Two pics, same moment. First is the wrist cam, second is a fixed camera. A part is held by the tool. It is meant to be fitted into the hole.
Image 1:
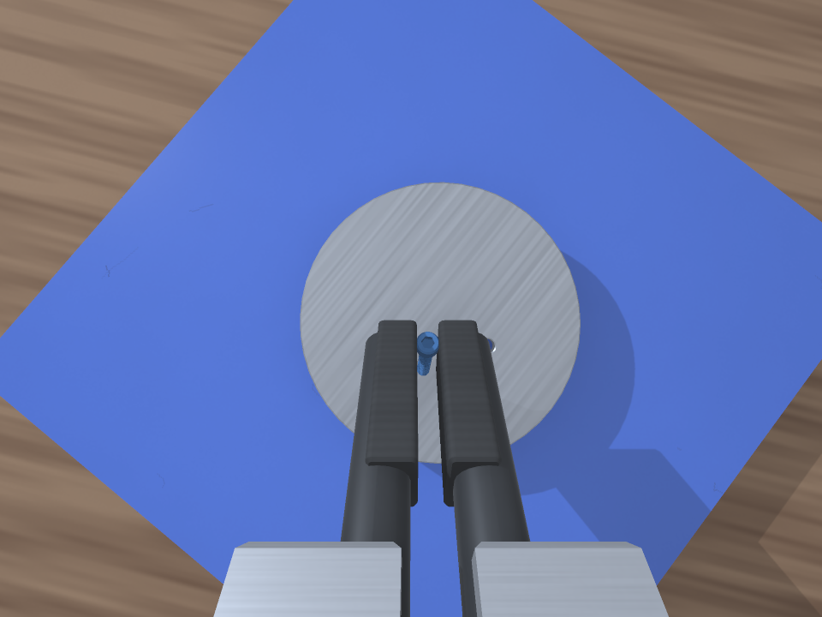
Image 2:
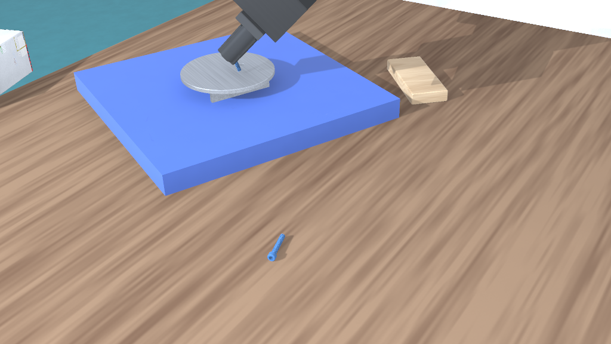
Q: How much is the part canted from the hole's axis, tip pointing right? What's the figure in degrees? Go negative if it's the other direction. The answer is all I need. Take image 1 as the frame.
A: -1
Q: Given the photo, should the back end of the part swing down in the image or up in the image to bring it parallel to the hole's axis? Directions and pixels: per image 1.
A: down
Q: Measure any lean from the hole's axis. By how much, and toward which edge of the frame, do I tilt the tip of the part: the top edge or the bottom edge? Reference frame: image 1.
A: 22° toward the top edge
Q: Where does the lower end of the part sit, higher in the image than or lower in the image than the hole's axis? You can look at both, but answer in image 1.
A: lower
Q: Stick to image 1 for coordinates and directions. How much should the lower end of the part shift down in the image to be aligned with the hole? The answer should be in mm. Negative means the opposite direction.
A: -6
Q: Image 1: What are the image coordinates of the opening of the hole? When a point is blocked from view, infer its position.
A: (488, 346)
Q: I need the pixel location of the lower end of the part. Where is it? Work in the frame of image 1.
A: (423, 370)
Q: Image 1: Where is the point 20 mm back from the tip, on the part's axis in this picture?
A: (427, 343)
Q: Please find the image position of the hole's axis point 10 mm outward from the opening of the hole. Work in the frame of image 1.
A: (496, 348)
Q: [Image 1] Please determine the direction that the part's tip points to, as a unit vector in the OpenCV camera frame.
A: [-0.02, 0.42, 0.91]
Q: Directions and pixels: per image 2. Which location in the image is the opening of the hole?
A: (241, 64)
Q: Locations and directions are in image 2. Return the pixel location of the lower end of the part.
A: (239, 70)
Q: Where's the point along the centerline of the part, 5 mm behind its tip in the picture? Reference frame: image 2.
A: (236, 64)
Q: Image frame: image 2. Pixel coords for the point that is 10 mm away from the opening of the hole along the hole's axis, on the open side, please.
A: (240, 52)
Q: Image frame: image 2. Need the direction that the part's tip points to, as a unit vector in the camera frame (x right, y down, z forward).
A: [0.37, 0.85, 0.38]
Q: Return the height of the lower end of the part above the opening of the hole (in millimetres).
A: 3 mm
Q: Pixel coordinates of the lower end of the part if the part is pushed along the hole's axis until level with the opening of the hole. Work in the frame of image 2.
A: (239, 74)
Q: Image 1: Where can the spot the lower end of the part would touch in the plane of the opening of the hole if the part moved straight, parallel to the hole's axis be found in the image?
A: (422, 368)
